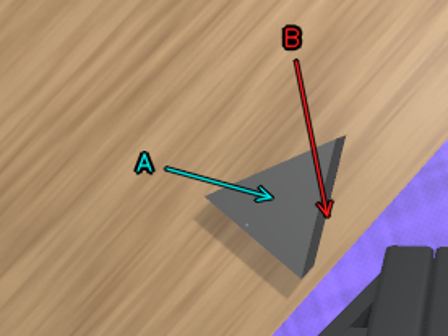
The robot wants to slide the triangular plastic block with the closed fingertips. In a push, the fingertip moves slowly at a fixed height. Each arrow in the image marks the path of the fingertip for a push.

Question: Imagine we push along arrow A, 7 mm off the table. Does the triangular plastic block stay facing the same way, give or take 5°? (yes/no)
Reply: no
